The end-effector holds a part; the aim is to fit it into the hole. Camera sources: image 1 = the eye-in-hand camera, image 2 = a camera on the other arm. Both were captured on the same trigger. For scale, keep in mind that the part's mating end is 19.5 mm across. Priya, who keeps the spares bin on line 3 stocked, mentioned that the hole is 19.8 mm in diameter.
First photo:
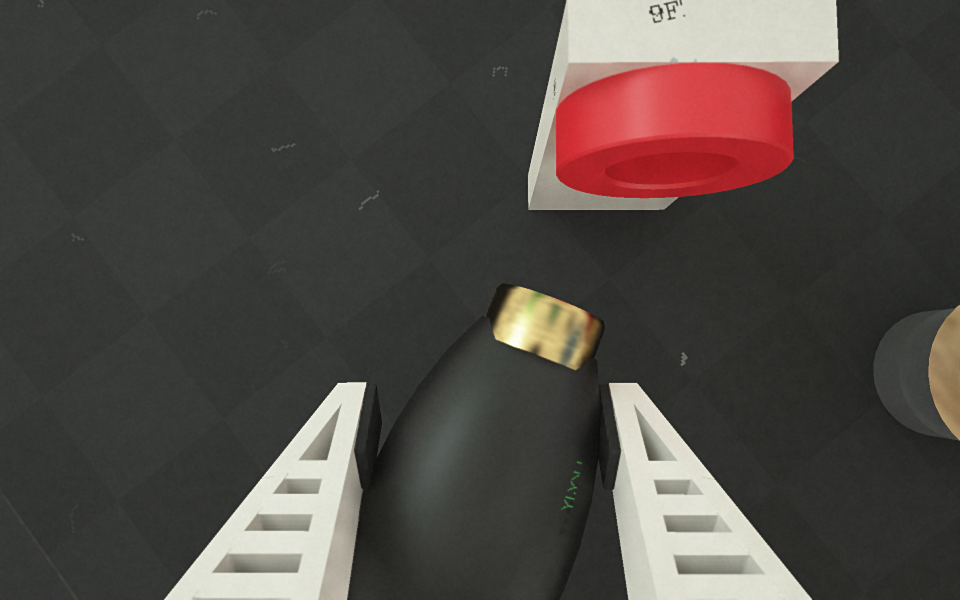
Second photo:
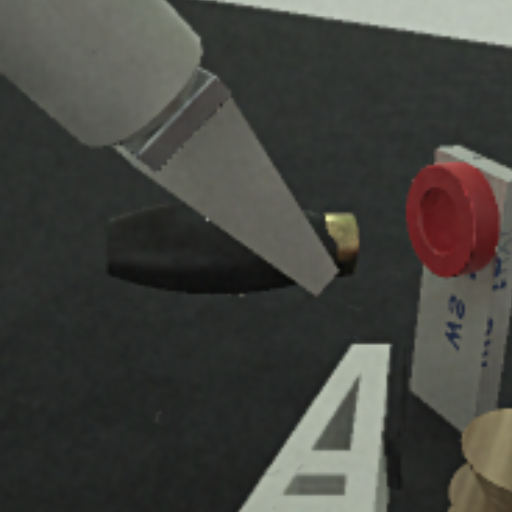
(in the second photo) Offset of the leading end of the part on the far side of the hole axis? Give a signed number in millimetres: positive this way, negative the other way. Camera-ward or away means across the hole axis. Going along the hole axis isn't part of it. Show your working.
The second photo: tip at (352, 244), hole at (438, 221)
The first photo: tip at (552, 303), hole at (669, 172)
Let g be the gap along the axis, d the offset away from the second photo's camera, and s the offset downward in the second photo
s ≈ 2.8 mm
In the second photo it looks 27.8 mm out along the axis: 0.81 g + 0.59 d = 27.8
In the first photo it looks -19.6 mm across the axis (right is positive): -0.98 d + 0.18 s = -19.6
Solving: g = 19.4 mm, d = 20.5 mm
So: 20.5
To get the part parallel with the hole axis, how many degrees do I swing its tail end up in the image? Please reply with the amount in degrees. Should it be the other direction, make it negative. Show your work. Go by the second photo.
Tip at (352, 244)
50 mm back along its center line: (185, 246)
If it were straight, that would be at (200, 270)
The difference has a component of 26.4 px up in the image
At about 3.49 px/mm, that's 26.4 / 3.49 = 7.6 mm
Its tail end leans asin(7.6 / 50) = 9° that way, so its tip points down in the image
So: -9
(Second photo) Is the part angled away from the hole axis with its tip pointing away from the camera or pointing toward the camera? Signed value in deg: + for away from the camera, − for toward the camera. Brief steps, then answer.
If it were straight, the part would be seen about 59° from end-on
It's seen about 79° from end-on
Its tail end leans 79 - 59 = 20° away from the camera, so its tip points toward the camera
So: -20
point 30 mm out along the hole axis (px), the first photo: (673, 367)
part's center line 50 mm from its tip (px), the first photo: (444, 588)
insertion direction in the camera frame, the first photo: [0.00, -1.00, 0.09]
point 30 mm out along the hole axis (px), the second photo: (355, 235)
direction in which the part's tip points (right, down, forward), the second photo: [0.95, 0.00, 0.30]
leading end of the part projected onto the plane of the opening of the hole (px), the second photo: (403, 236)
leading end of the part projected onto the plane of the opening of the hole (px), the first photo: (551, 190)
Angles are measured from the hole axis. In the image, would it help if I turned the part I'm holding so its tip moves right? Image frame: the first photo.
No
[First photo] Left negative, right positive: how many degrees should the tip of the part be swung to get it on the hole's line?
-21°
